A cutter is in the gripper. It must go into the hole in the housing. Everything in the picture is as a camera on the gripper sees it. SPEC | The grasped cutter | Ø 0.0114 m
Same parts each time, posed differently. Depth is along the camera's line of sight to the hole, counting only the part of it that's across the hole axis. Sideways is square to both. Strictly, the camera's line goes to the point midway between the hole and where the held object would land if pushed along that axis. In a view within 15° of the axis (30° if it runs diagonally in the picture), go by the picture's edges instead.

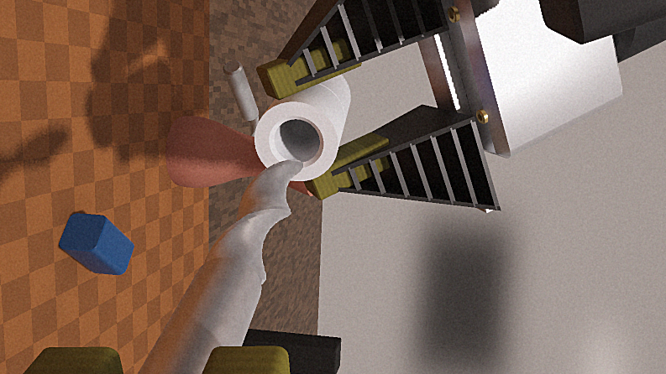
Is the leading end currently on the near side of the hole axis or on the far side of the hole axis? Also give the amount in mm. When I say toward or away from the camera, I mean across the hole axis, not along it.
0.0 mm

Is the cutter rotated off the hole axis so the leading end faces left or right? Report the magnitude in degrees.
0°

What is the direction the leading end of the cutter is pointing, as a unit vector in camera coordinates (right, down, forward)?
[-0.01, -0.40, 0.92]

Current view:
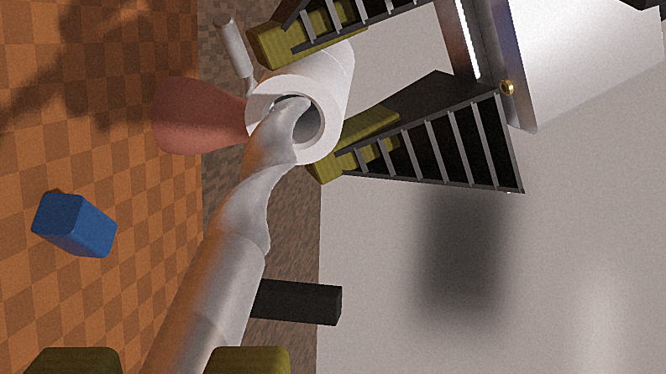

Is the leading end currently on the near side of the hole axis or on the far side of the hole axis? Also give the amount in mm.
near side, 4.1 mm

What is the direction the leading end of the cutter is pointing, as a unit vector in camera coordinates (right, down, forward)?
[0.02, -0.58, 0.81]

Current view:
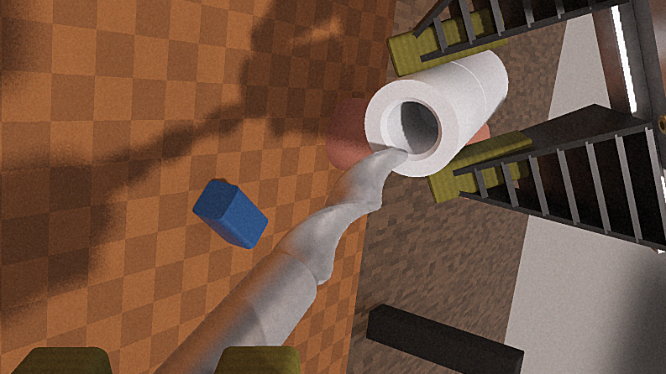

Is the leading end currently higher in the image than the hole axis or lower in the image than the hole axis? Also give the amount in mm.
lower, 7.7 mm

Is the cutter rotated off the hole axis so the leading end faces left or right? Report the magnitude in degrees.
left, 4°

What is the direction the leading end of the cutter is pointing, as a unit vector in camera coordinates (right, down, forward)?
[0.29, -0.43, 0.85]

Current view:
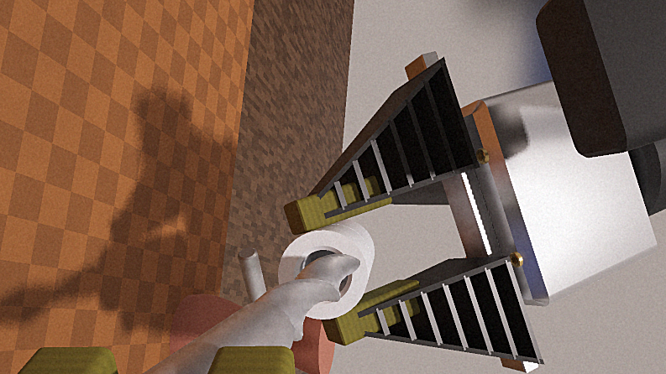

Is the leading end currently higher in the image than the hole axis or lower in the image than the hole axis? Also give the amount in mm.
higher, 2.3 mm

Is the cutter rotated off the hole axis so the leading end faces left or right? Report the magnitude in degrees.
right, 9°

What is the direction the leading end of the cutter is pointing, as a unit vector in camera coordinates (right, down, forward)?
[0.15, -0.09, 0.98]

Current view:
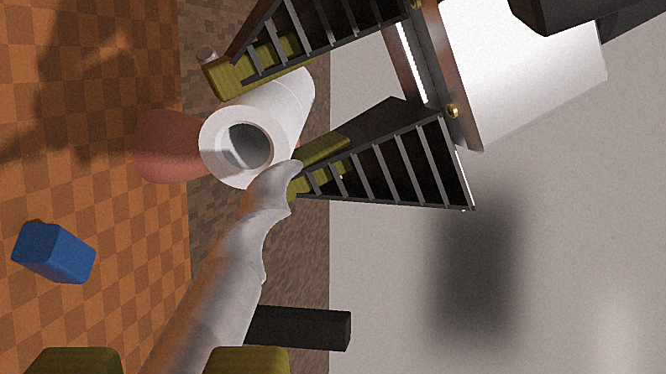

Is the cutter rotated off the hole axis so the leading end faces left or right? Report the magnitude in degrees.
right, 1°

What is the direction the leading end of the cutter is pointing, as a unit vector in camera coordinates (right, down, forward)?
[-0.01, -0.40, 0.92]

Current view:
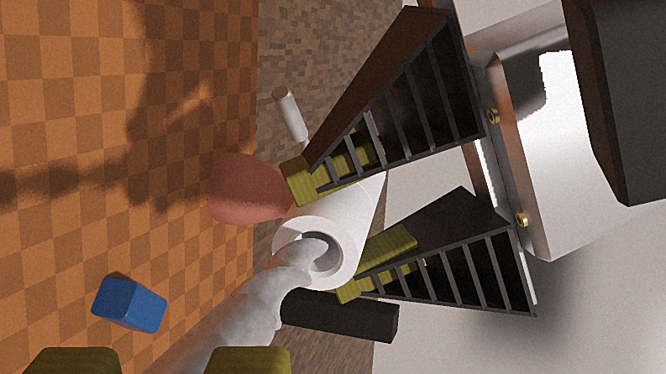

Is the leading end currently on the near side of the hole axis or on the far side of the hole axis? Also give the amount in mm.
near side, 2.9 mm

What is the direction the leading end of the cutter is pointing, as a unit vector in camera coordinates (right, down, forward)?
[0.05, -0.15, 0.99]

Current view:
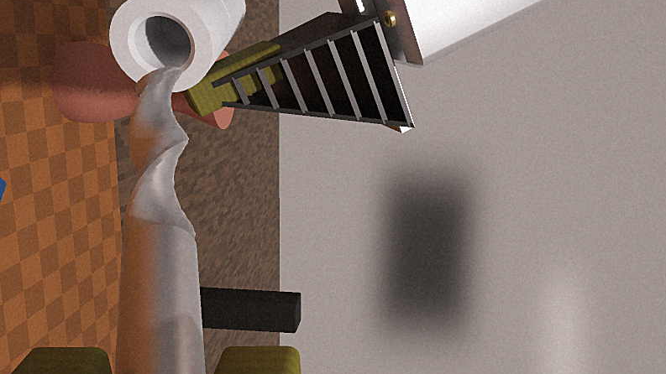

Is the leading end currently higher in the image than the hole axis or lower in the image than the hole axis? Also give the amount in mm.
lower, 4.6 mm

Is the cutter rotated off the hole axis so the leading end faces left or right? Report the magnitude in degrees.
left, 12°

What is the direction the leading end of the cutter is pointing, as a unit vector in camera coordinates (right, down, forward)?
[-0.29, -0.64, 0.71]

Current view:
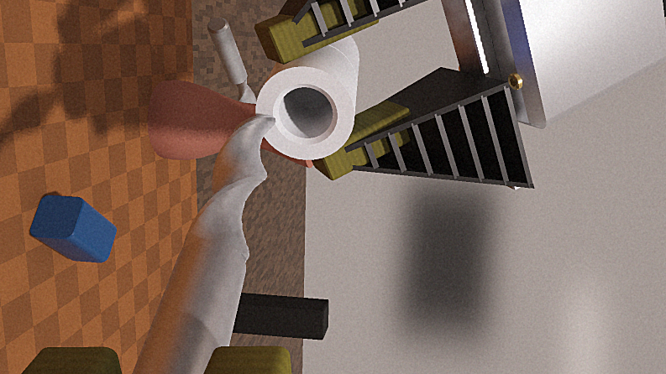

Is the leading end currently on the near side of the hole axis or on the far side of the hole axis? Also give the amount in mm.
far side, 7.3 mm

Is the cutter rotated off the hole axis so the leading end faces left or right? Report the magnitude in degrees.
left, 4°

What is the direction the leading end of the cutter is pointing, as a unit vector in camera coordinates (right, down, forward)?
[-0.08, -0.53, 0.84]
